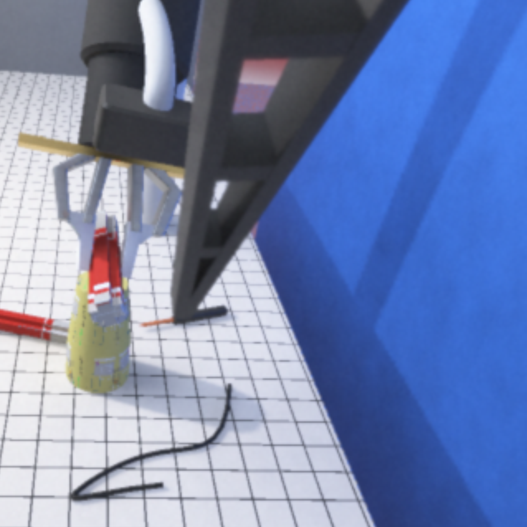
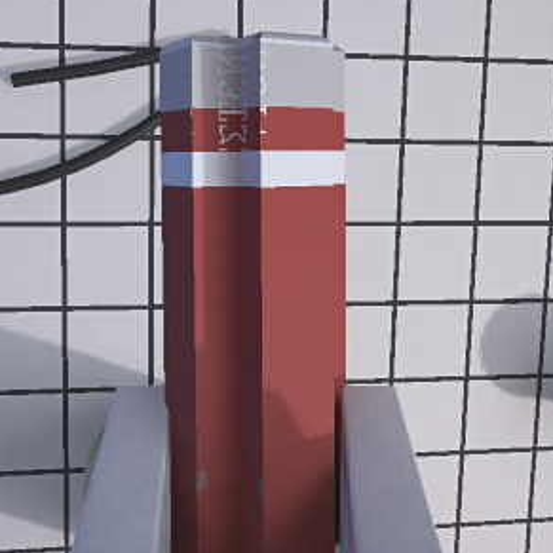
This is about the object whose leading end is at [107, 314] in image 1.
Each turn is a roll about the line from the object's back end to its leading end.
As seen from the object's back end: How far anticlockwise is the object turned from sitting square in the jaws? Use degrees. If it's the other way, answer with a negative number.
-29
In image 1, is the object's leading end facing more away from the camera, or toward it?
toward
